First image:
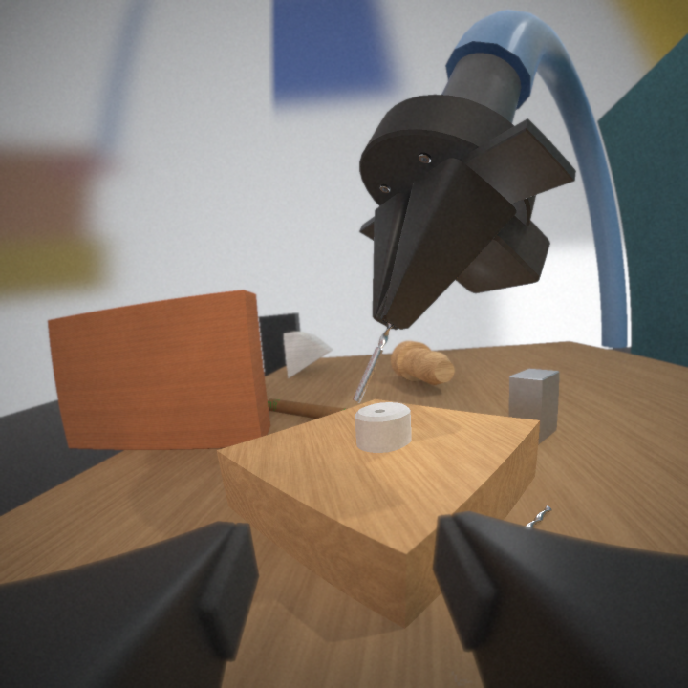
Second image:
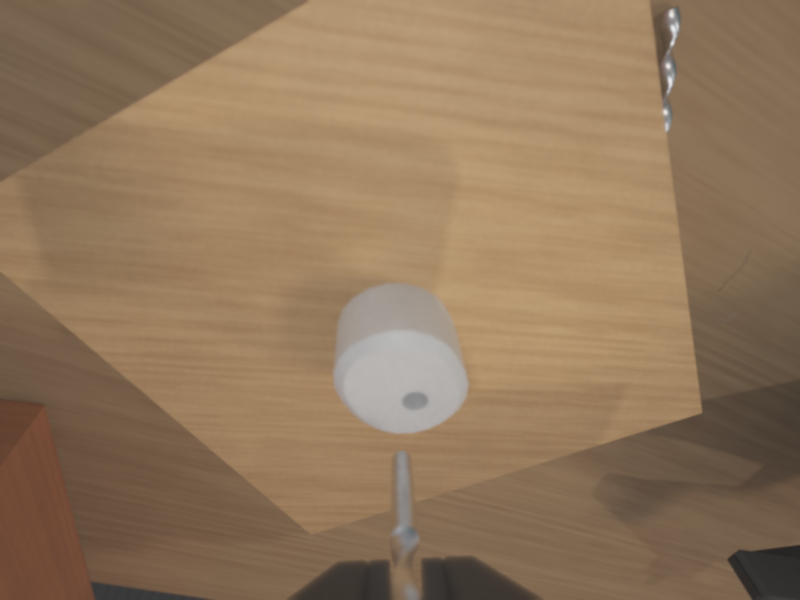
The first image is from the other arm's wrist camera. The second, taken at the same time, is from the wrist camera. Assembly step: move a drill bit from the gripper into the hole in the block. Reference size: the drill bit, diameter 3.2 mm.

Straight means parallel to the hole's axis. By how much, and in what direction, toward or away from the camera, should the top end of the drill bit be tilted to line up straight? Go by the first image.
15° toward the camera

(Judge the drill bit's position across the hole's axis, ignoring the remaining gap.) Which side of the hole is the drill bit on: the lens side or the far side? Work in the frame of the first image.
the lens side

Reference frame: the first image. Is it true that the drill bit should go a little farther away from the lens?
Yes

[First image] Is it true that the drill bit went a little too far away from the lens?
No

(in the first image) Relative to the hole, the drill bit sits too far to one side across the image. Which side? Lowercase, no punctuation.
left

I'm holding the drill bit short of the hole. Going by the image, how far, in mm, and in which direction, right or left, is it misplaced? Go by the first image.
9 mm, left

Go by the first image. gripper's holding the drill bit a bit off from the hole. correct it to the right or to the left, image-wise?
to the right

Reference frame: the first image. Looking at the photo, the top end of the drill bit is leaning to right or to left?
right

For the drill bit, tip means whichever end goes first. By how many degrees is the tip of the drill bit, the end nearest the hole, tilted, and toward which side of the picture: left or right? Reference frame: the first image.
28° to the left

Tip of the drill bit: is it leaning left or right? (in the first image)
Left.
